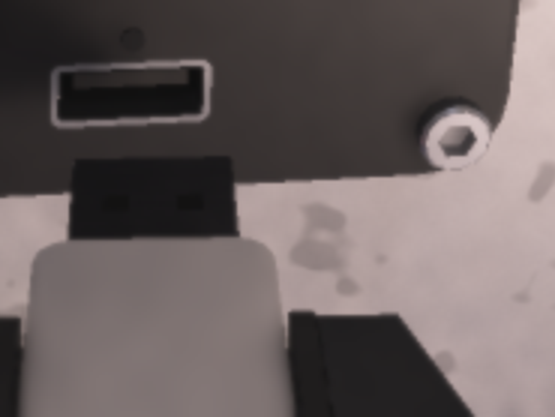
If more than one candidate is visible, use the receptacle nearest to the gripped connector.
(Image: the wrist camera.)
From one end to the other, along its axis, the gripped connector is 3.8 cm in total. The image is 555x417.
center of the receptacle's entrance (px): (131, 93)
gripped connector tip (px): (152, 181)
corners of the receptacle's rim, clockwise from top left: (57, 71), (204, 65), (202, 114), (57, 121)
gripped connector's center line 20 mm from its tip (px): (155, 375)
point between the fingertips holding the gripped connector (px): (155, 372)
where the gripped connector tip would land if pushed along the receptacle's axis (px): (135, 92)
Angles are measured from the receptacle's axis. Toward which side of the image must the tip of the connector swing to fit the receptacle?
Left
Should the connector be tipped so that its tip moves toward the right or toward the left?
Its tip should move toward the left.
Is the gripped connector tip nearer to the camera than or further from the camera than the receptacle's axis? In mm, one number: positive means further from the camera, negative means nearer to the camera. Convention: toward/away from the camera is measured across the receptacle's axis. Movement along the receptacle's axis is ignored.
0
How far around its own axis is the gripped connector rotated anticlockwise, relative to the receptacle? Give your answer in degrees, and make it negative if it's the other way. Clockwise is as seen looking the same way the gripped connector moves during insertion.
2
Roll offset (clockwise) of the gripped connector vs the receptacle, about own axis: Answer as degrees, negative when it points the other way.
-2
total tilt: 6 deg
